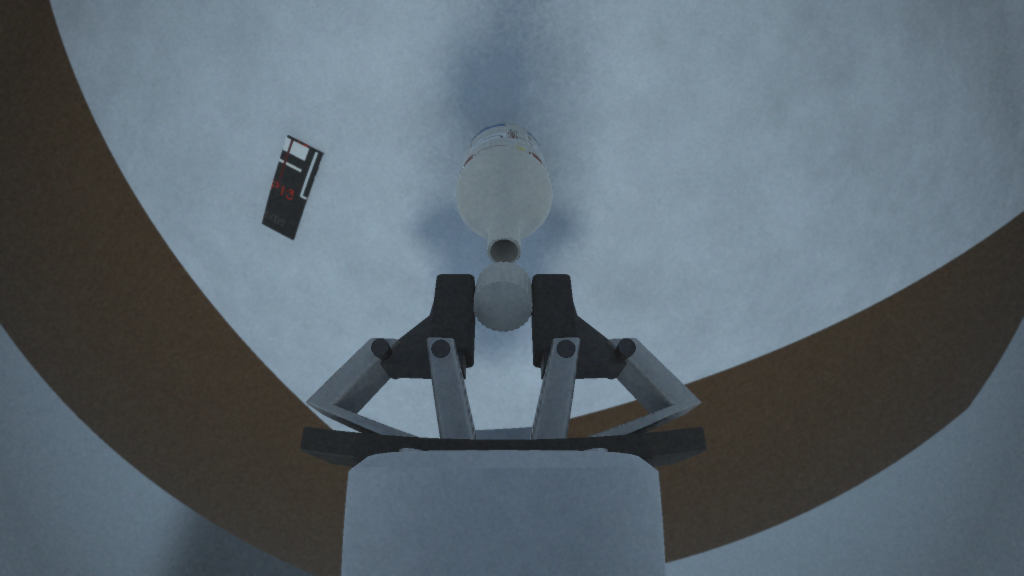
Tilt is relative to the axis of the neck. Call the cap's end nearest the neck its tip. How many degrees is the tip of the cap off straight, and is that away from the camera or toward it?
6°, away from the camera
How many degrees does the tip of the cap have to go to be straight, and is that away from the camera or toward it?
6°, toward the camera
